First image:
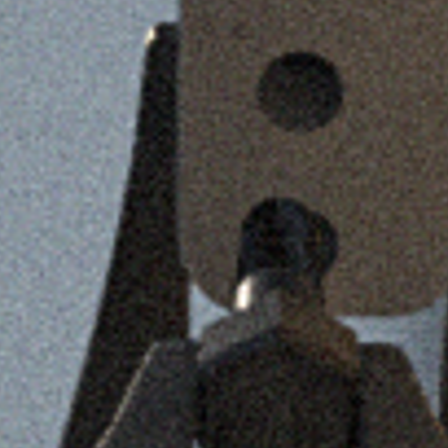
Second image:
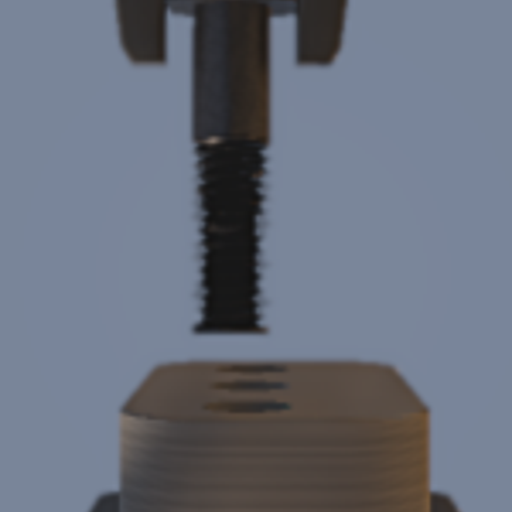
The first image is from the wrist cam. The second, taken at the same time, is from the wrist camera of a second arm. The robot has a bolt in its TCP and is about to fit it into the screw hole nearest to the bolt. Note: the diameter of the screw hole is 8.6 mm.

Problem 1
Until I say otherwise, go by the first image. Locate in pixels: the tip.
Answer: [280, 233]
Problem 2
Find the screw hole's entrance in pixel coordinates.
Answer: [297, 247]
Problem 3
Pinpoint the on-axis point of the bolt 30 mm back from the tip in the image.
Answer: [278, 362]
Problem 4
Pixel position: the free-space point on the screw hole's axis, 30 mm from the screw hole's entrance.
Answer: [296, 385]
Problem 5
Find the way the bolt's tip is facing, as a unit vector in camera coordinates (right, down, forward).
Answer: [0.00, -0.26, 0.96]
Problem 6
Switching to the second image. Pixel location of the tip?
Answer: [230, 333]
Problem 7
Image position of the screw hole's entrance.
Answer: [247, 406]
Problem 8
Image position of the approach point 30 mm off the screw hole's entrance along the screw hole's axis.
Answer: [247, 87]
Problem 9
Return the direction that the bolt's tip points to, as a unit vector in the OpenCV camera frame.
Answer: [-0.01, 1.00, 0.00]
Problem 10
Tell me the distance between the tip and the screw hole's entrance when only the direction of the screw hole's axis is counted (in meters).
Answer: 0.007 m
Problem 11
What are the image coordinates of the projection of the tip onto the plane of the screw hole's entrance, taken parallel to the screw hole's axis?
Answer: [230, 400]
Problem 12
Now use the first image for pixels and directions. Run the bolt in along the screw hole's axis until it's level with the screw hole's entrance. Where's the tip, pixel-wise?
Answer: [281, 208]
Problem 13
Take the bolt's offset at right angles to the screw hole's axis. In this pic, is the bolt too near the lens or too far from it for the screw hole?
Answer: Too near
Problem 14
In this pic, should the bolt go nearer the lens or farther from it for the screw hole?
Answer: Farther
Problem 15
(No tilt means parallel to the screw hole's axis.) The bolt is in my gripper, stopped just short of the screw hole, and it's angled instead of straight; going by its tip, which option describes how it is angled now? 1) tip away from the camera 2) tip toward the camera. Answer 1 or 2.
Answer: 1
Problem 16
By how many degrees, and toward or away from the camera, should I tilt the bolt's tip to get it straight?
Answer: 2.4 degrees, toward the camera.
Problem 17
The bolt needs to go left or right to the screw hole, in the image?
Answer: Right
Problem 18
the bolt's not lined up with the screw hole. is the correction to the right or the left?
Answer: to the right
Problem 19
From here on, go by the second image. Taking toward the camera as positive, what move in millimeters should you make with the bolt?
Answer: 4 mm
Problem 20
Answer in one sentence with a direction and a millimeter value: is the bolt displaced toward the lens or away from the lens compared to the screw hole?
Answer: It is displaced 4 mm away from the lens.
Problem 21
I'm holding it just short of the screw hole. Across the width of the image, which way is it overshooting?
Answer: To the left.
